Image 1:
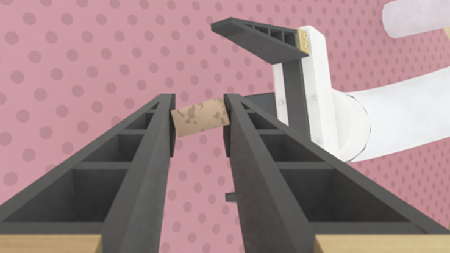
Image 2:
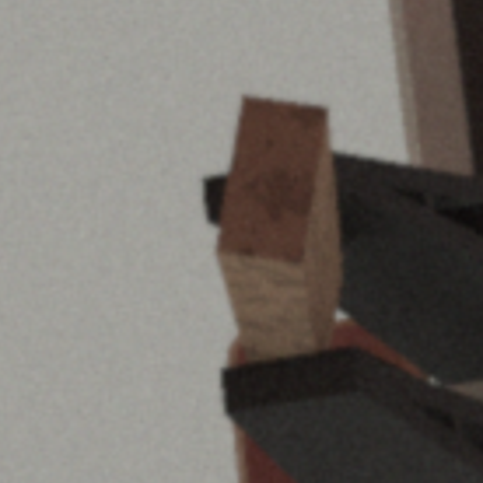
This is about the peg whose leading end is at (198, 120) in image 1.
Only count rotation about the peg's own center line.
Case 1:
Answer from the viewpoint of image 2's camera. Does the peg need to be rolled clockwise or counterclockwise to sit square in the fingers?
Counterclockwise
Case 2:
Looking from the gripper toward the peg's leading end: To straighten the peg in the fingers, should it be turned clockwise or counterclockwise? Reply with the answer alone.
Clockwise
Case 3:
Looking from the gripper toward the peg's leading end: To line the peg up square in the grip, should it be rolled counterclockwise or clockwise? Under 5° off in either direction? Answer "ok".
Clockwise
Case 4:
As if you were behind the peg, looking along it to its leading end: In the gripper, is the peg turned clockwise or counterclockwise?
Counterclockwise
